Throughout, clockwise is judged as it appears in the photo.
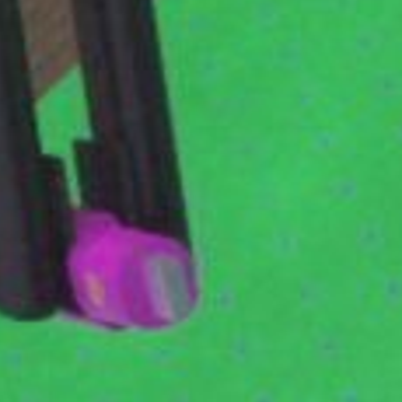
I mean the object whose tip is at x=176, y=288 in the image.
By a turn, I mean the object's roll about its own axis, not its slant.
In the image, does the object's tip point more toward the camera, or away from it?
Toward
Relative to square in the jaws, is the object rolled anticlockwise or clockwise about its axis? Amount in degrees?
Anticlockwise, 6°
